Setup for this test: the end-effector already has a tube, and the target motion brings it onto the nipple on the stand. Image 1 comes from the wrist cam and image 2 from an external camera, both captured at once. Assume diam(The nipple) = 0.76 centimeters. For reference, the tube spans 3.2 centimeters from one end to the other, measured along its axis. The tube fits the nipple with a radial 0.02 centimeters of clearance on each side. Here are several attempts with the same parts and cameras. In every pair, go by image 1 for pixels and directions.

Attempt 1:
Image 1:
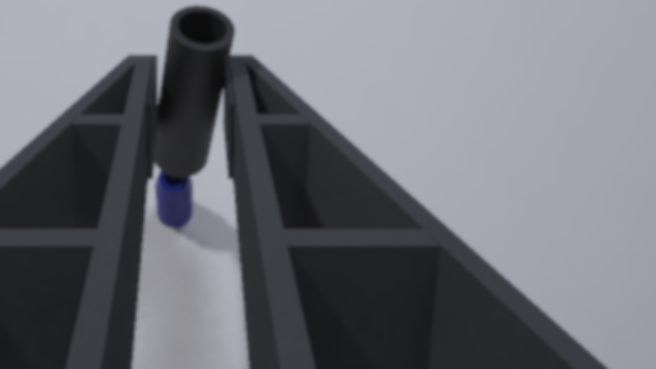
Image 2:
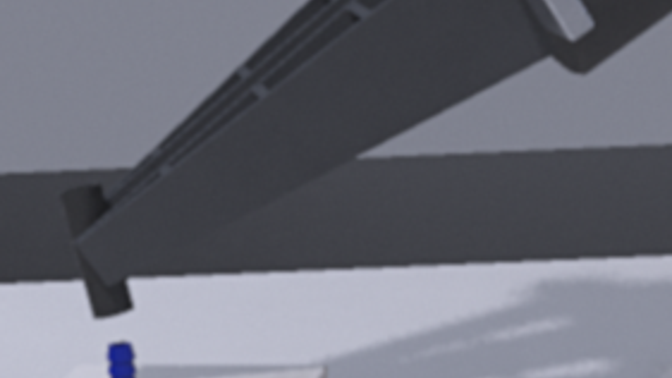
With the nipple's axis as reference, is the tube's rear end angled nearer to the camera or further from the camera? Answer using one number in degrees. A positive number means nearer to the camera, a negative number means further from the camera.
-10
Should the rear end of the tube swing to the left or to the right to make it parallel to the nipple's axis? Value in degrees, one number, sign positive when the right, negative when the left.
-7
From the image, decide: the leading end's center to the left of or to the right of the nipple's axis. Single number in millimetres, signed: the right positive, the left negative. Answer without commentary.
1.3
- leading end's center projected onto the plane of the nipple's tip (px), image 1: (180, 173)

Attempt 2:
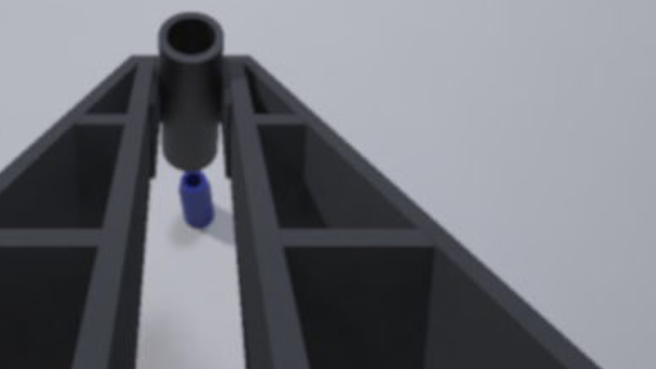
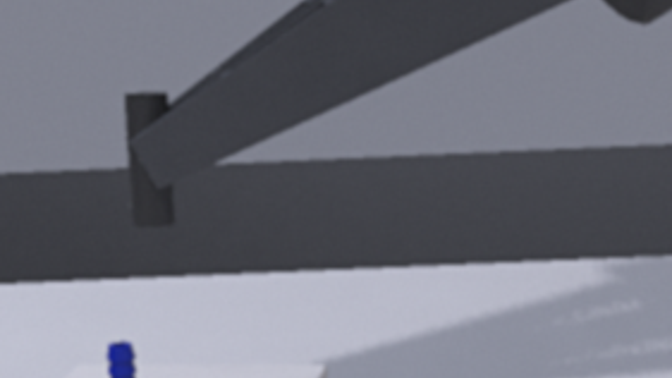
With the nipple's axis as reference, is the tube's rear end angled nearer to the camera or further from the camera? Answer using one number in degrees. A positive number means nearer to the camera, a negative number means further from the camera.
2
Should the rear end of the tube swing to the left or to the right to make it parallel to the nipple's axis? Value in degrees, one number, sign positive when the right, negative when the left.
-6
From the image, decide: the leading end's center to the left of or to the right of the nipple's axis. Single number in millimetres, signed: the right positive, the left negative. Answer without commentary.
0.5
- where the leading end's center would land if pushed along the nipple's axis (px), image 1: (203, 224)

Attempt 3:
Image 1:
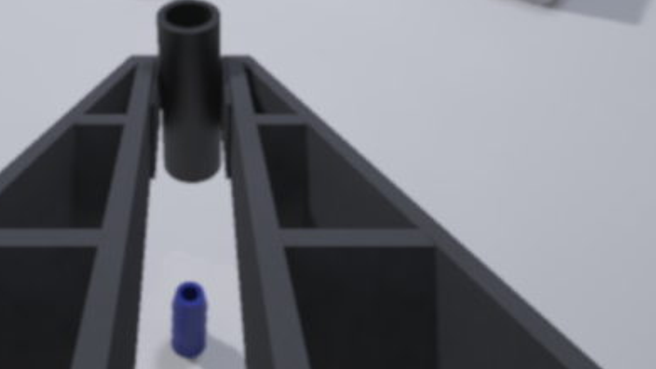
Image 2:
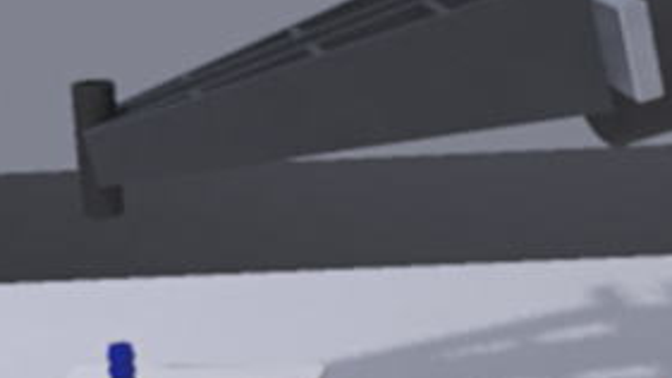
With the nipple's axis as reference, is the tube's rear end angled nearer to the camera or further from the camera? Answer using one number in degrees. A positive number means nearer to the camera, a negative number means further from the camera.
0
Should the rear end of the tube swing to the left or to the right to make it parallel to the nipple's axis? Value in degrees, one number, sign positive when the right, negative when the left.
2
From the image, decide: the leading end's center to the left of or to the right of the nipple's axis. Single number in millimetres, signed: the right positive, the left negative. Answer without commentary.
-0.2
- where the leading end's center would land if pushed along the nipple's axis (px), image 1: (189, 287)
